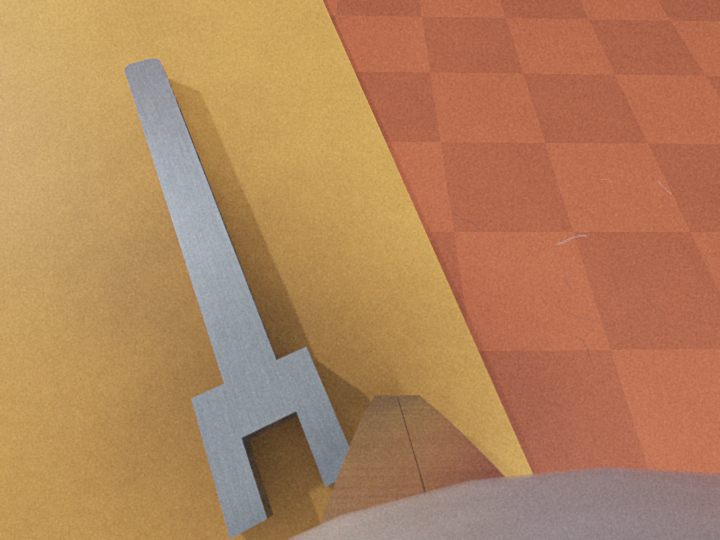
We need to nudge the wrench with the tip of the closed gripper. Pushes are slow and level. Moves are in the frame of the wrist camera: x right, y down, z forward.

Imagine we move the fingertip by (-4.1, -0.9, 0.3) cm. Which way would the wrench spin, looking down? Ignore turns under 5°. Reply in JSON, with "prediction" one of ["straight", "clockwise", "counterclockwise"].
{"prediction": "clockwise"}

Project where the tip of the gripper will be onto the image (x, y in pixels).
(260, 373)

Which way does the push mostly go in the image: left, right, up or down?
left
